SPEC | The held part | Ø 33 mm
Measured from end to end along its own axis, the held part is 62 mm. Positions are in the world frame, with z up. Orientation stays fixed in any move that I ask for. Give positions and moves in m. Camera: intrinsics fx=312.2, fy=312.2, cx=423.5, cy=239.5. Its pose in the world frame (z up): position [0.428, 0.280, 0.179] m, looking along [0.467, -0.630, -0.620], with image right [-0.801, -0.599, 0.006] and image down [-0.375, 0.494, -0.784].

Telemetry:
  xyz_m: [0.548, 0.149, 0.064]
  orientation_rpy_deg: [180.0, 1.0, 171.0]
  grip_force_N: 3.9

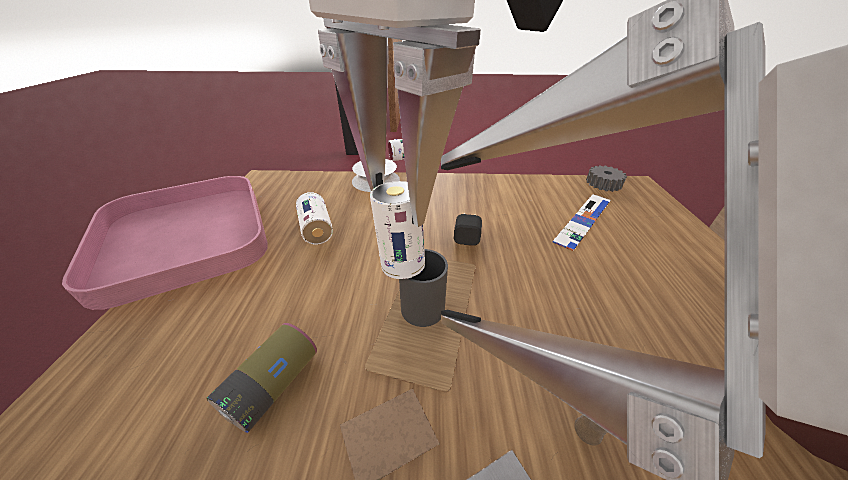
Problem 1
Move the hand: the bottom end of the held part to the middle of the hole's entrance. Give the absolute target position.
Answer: [0.538, 0.137, 0.061]
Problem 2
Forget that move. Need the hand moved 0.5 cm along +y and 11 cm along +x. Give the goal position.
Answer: [0.658, 0.154, 0.064]
